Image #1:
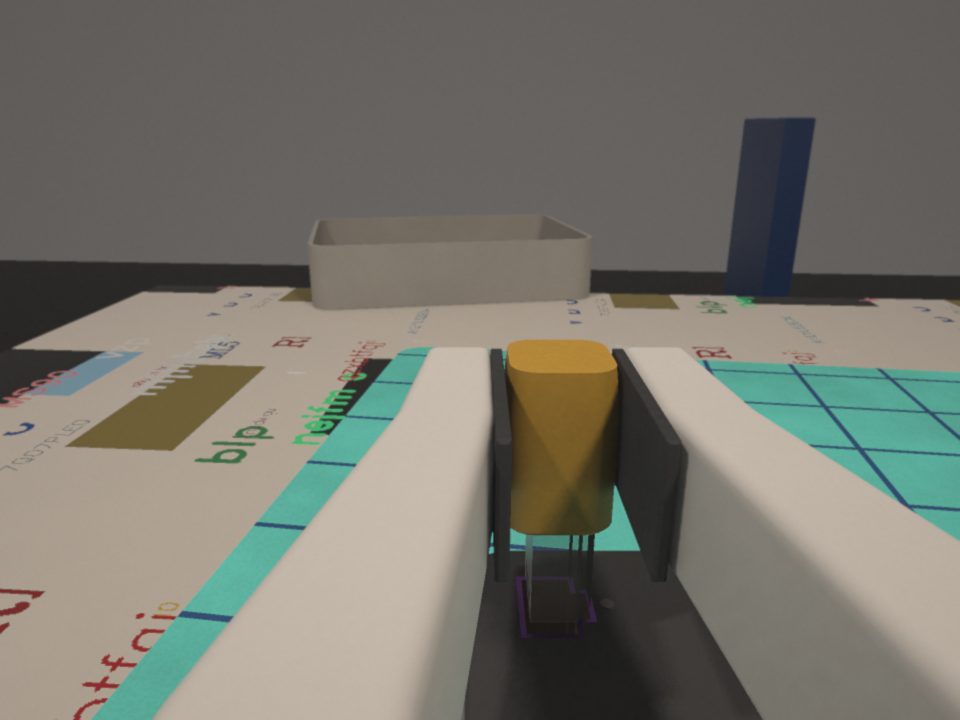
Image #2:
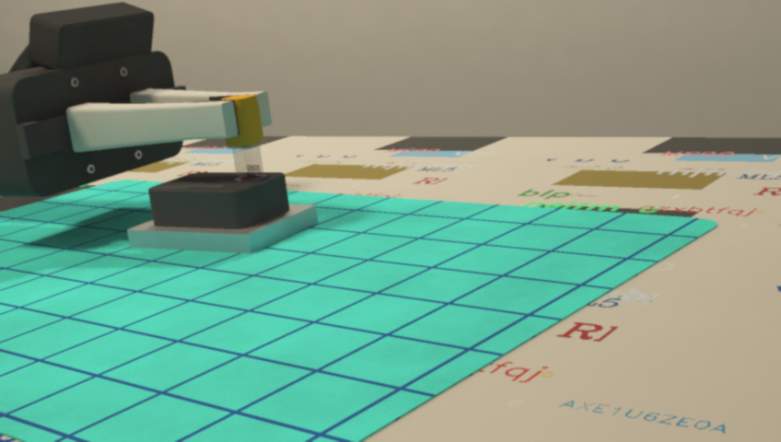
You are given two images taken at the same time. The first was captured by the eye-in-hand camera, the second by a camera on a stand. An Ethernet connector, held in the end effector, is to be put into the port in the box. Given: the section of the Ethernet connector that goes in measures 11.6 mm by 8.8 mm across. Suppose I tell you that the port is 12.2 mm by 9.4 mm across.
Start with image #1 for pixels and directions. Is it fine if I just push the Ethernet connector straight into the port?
Yes. It's lined up and straight, so slide it straight in.
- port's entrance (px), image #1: x=548, y=605
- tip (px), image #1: x=549, y=597
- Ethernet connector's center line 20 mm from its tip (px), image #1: x=555, y=474
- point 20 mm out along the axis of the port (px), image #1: x=553, y=484
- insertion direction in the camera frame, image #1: [0.00, 0.94, 0.33]
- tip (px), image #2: x=249, y=174
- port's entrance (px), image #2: x=250, y=177
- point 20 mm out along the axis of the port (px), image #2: x=244, y=136
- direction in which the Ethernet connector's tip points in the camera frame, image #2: [0.11, 0.97, 0.24]
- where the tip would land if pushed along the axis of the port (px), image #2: x=250, y=177
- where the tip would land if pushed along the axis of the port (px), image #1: x=549, y=606
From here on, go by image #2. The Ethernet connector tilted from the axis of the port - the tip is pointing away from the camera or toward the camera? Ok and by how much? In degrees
0°
